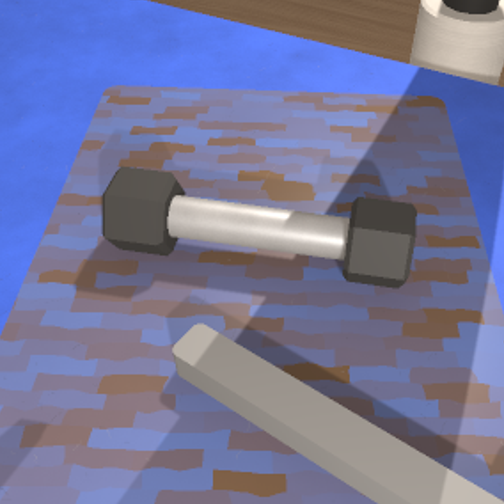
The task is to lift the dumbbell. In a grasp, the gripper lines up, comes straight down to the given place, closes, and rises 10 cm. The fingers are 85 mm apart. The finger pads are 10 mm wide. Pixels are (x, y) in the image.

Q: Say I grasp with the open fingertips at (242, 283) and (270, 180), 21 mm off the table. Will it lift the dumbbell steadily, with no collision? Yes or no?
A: Yes
